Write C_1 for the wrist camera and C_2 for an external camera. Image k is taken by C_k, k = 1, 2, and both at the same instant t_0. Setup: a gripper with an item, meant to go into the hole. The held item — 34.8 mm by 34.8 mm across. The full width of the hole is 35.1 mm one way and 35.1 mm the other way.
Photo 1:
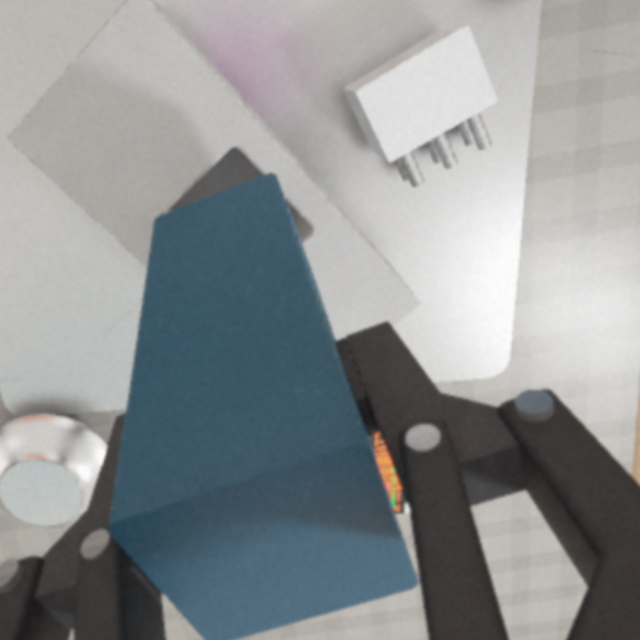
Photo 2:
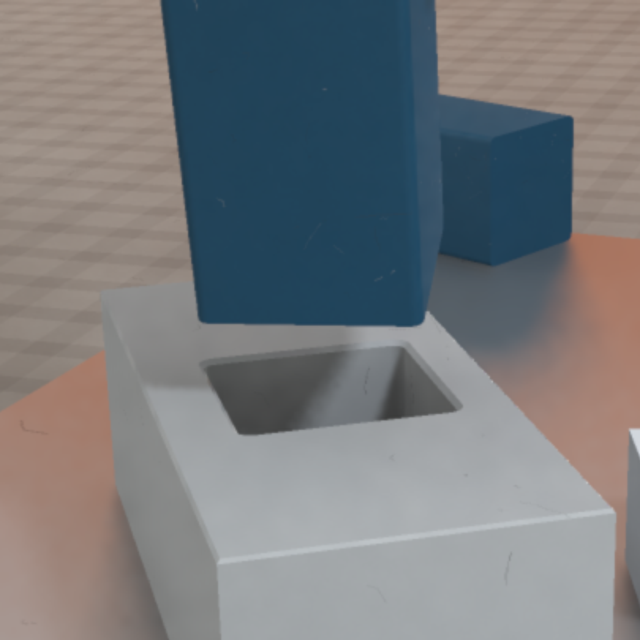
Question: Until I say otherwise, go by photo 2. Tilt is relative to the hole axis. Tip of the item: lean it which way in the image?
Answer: Left
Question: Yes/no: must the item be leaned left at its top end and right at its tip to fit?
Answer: no
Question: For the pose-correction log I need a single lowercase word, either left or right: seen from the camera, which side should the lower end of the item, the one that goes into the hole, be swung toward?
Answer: left
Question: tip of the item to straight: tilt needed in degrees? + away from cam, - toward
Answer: -11°
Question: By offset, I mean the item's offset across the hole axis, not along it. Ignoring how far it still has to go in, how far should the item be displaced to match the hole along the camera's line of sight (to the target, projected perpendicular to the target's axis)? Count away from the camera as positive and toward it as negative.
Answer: +2 mm
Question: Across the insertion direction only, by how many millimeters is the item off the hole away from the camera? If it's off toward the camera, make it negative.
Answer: -2 mm
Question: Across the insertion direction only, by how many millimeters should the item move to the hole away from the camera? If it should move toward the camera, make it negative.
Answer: +2 mm
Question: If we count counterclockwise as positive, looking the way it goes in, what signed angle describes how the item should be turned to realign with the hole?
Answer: 22°
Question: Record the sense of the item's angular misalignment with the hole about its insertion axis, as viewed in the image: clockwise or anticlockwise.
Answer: clockwise
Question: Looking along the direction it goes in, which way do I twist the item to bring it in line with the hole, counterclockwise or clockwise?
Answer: Twist it 22° counterclockwise.
